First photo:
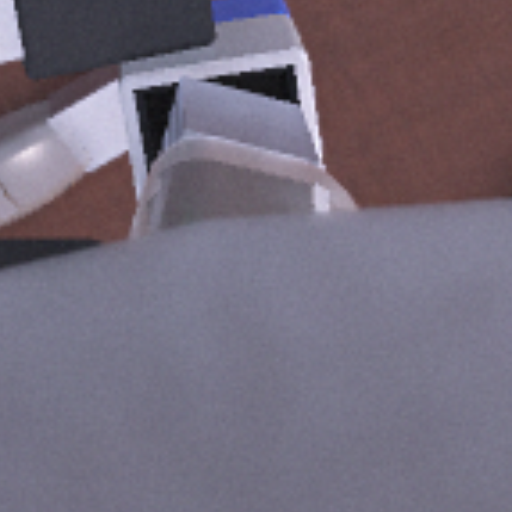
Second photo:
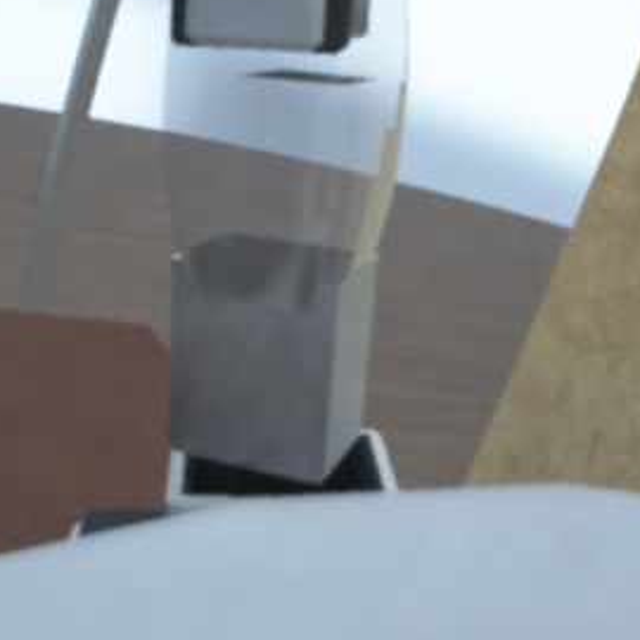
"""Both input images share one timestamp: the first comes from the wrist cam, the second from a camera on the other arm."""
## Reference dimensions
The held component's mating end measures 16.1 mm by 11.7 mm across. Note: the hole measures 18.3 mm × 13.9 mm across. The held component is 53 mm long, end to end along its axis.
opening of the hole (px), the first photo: [229, 175]
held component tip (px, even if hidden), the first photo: [218, 166]
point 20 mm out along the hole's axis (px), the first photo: [240, 244]
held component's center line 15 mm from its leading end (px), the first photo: [225, 217]
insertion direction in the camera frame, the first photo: [-0.08, -0.35, 0.93]
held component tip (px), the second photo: [266, 445]
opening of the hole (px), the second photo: [281, 462]
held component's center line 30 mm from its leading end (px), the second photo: [284, 147]
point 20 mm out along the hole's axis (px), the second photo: [294, 274]
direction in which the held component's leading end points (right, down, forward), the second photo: [-0.06, 0.87, 0.49]
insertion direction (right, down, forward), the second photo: [-0.06, 0.87, 0.49]
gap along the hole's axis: 2.3 mm
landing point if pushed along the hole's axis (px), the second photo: [265, 465]
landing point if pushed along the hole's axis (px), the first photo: [217, 160]
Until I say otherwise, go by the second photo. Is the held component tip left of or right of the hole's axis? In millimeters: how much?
left, 1.6 mm
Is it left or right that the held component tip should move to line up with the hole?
right
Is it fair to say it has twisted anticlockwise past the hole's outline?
No
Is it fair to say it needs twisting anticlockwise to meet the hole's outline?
Yes
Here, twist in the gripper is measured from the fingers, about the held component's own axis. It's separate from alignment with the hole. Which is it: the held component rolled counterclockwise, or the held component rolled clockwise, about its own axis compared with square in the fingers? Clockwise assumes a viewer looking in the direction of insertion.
clockwise
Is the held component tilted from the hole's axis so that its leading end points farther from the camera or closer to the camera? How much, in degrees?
0 degrees
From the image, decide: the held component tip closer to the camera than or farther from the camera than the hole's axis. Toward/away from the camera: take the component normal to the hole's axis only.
closer
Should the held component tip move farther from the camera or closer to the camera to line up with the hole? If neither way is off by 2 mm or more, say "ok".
ok
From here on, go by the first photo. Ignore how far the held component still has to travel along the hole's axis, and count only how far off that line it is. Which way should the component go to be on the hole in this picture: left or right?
right
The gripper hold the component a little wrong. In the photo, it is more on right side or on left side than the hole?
Left side
